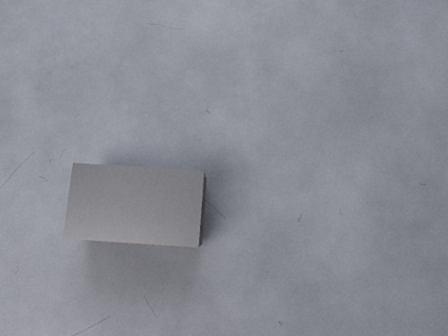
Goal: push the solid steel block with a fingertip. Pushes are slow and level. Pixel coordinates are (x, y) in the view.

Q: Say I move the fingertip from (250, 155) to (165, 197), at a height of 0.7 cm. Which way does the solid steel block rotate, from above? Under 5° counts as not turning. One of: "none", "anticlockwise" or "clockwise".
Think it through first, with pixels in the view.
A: In the view, it goes mostly left.
The center of mass is at (141, 206). Projected to the push's height, it's at (145, 207).
The push's line passes through the center of mass.
Pushing left, through the center of mass, slides it with almost no turn.
Answer: none
